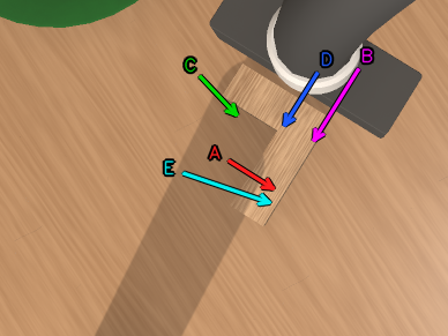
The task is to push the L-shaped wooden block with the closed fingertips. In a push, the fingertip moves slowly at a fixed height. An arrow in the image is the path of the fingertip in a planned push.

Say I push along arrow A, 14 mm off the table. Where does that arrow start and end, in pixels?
From (229, 161) to (272, 188)

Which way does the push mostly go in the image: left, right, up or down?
right

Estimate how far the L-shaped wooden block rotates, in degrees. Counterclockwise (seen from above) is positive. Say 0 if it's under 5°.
26
